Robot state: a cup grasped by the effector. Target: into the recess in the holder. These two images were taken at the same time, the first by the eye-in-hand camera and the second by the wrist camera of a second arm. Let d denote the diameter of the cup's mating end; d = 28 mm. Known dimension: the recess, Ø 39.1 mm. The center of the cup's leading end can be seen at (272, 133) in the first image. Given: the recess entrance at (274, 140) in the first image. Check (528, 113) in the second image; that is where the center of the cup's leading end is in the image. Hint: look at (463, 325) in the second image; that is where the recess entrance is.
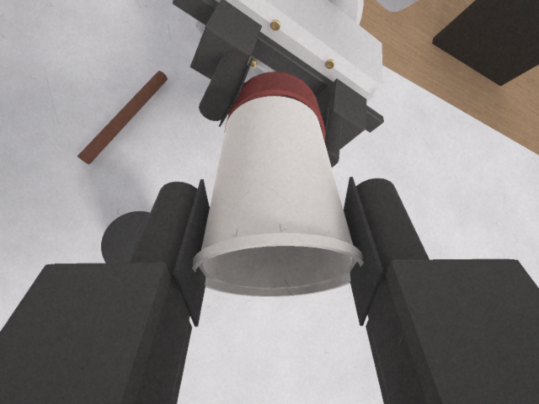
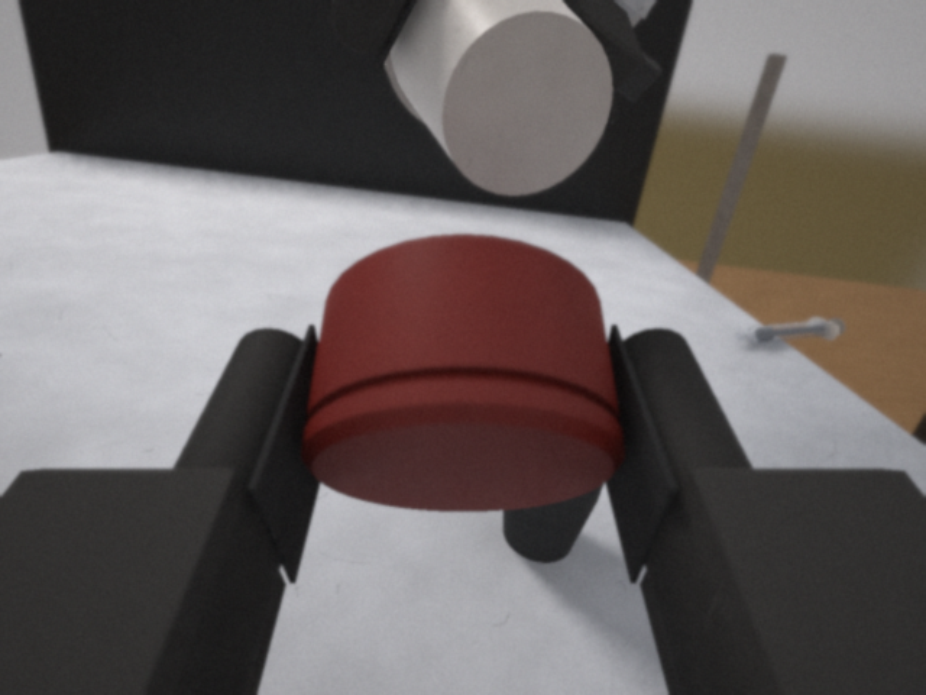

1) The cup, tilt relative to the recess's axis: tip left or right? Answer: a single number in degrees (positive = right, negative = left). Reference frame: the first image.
-1
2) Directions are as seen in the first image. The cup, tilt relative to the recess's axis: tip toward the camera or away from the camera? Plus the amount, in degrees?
Toward, 20 degrees
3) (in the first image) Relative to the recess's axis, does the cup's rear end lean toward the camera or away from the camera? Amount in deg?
Away, 20 degrees
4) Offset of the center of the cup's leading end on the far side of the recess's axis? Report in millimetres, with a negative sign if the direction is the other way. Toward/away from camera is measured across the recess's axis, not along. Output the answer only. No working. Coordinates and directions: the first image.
-18.3
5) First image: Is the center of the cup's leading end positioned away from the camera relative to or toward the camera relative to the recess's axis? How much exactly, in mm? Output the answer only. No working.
Toward, 18.3 mm
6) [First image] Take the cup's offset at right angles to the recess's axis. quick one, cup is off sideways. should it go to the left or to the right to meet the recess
to the right
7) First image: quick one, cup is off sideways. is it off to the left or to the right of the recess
to the left
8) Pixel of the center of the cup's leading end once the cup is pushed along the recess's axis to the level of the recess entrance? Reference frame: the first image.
(272, 96)
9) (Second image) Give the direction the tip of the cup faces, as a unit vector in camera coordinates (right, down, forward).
[0.20, 0.67, -0.71]
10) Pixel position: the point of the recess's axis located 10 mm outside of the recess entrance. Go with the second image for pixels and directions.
(463, 273)
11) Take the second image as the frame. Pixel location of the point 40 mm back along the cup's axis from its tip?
(473, 47)
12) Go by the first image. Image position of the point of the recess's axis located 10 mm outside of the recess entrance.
(274, 152)
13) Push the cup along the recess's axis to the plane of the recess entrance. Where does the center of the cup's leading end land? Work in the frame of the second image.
(543, 262)
